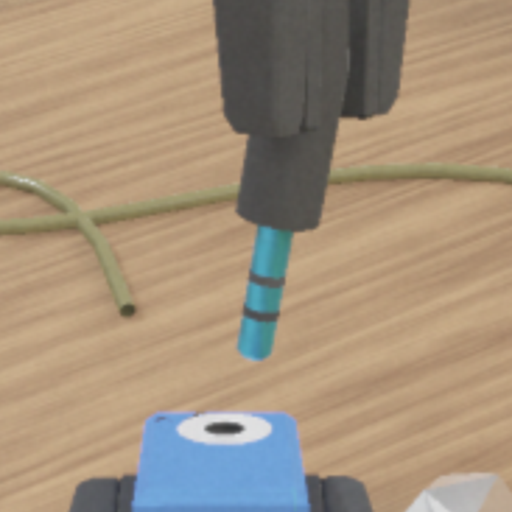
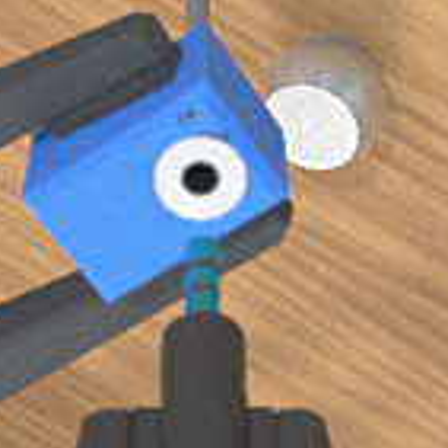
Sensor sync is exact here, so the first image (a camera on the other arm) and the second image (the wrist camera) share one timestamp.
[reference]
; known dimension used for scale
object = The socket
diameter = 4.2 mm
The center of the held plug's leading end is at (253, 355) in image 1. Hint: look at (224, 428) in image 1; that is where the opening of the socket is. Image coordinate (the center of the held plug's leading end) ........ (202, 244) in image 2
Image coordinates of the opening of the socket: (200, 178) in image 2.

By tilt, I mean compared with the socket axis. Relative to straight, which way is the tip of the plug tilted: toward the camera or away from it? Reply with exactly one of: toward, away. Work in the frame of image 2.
toward
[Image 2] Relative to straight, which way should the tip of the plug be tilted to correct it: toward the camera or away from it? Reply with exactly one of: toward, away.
away
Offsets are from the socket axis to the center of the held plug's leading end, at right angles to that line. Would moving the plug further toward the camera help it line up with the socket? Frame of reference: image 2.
Yes
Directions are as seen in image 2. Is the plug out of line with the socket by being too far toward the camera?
No
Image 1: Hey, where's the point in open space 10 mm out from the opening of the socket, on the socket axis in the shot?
(224, 331)
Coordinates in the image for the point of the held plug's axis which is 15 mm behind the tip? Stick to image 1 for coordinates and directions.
(279, 207)
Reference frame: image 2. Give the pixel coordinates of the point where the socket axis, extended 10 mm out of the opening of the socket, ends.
(200, 225)
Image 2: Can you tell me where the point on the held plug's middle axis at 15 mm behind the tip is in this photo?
(203, 348)
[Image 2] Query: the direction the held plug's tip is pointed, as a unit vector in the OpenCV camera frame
[-0.01, -0.70, 0.71]
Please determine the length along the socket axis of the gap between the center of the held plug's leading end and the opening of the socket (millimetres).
8
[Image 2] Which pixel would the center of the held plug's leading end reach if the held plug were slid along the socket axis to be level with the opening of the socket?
(202, 206)
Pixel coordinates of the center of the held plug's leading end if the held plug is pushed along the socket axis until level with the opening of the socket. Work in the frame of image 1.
(252, 433)
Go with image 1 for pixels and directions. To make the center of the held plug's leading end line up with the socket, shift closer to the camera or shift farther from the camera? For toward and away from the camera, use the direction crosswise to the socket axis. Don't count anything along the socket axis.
farther
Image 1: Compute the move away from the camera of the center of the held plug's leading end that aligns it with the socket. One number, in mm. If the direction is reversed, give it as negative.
2
